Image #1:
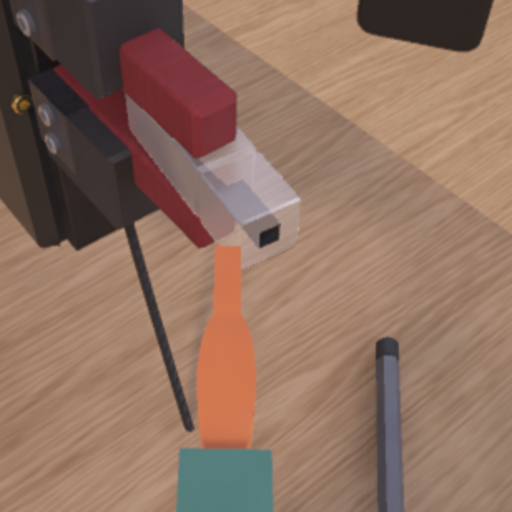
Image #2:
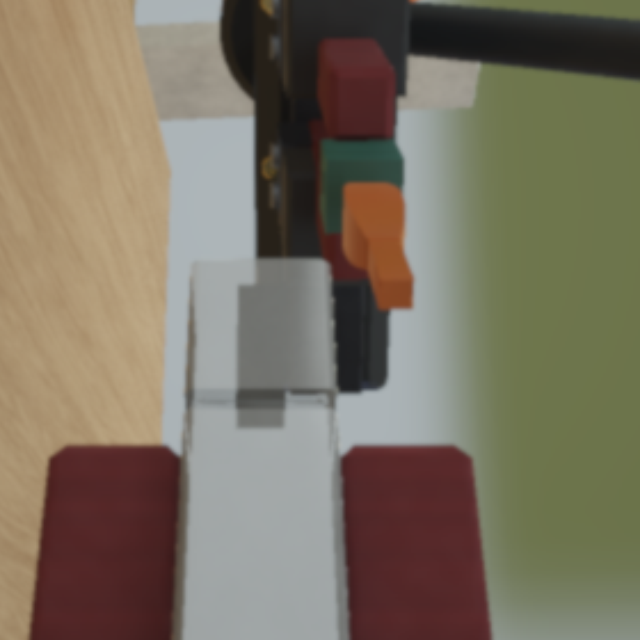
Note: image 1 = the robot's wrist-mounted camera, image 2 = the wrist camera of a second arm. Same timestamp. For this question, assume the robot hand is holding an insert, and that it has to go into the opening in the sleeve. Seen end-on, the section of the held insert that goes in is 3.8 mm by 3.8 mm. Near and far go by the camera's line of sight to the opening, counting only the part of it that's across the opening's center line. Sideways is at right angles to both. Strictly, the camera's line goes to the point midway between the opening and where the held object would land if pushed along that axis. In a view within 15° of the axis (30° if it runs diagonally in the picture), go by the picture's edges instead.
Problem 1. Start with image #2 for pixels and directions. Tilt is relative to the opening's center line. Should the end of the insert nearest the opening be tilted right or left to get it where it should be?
left

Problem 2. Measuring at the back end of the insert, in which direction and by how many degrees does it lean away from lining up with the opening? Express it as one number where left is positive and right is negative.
+3°

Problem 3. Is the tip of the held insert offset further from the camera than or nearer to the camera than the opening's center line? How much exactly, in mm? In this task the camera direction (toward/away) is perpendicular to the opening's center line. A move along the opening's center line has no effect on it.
Further, 16.2 mm

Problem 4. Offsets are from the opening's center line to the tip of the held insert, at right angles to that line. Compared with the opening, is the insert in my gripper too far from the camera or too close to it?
It's too far from the camera.

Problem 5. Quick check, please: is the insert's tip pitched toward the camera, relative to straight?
Yes

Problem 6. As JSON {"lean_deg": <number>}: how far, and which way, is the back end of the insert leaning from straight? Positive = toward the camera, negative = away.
{"lean_deg": -31}

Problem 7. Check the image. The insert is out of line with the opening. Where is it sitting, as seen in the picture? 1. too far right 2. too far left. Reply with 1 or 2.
1

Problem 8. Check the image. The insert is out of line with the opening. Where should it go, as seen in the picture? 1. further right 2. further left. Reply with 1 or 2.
2
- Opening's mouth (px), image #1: (269, 236)
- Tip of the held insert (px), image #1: (228, 253)
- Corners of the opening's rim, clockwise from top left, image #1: (259, 232), (280, 223), (279, 240), (258, 249)
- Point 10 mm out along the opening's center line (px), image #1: (301, 274)
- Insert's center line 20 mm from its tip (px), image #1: (226, 368)
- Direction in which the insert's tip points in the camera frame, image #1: [0.02, -0.82, 0.57]
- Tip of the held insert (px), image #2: (397, 294)
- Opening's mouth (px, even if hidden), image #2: (260, 298)
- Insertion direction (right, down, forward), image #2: [0.00, 0.76, -0.65]
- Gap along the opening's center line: 11.3 mm
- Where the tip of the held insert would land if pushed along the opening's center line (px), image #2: (405, 382)
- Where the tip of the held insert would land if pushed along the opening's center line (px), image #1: (191, 205)

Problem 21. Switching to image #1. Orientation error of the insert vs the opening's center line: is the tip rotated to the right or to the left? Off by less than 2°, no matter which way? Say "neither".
Right

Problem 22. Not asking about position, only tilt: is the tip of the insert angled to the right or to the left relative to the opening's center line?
Right
